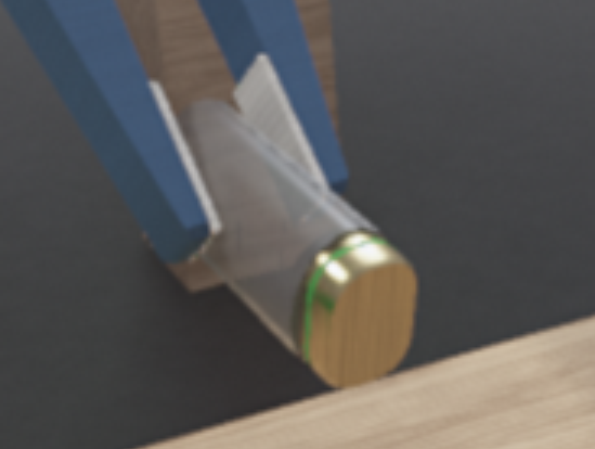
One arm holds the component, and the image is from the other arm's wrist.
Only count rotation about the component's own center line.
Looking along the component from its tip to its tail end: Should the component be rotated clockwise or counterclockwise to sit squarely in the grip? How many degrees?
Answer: 0°
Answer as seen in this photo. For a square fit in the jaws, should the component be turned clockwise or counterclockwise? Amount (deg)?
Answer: 0°
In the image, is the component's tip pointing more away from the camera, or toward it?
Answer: Toward
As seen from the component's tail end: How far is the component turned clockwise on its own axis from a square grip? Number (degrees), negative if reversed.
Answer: 0
